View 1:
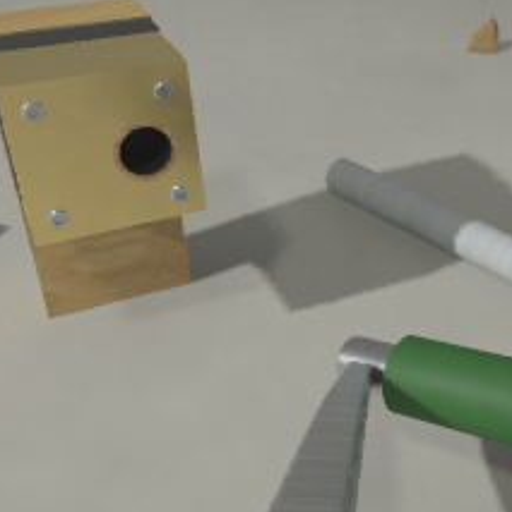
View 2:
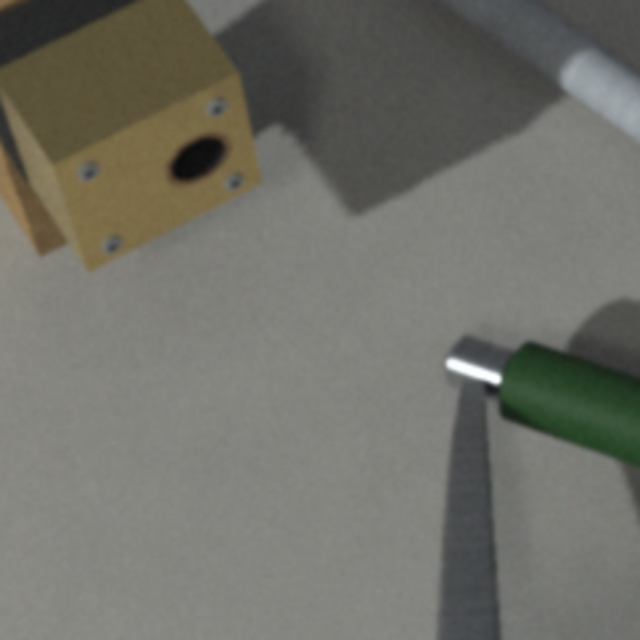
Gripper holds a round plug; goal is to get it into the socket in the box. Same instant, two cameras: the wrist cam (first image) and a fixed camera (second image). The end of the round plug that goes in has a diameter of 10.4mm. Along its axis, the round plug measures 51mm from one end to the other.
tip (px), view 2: [453, 358]
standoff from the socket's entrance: 4.2 cm

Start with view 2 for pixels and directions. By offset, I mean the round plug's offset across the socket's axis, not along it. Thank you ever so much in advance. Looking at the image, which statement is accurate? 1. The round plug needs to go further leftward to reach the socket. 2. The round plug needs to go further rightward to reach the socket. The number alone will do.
1

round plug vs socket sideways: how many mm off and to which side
17 mm, right
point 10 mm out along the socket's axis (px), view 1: [157, 169]
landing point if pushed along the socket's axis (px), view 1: [275, 263]
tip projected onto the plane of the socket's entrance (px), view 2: [340, 201]
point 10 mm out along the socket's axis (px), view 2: [224, 197]
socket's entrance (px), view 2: [198, 159]
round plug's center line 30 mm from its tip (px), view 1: [477, 392]

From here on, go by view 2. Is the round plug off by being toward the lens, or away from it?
Away from the lens, 39 mm.

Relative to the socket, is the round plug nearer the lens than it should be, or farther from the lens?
Farther
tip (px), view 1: [346, 359]
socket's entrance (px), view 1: [146, 151]

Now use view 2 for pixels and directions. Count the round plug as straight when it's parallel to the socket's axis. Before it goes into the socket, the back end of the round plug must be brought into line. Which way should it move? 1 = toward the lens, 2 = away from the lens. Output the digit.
2

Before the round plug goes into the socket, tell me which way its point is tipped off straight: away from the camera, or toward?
Away
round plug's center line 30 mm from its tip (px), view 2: [595, 407]
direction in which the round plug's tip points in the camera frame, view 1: [-0.83, -0.13, 0.54]

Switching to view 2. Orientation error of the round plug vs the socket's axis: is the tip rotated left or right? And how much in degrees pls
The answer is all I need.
left, 31°

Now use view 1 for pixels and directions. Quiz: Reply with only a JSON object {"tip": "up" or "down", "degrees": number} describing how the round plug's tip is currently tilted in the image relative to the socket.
{"tip": "down", "degrees": 9}

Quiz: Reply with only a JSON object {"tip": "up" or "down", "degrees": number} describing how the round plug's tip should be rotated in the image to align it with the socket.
{"tip": "up", "degrees": 9}
